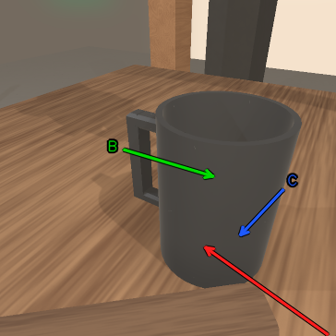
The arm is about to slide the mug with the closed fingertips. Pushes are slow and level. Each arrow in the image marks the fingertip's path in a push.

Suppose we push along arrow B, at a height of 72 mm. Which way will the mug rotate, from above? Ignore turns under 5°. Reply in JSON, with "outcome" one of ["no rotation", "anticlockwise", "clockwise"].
{"outcome": "anticlockwise"}
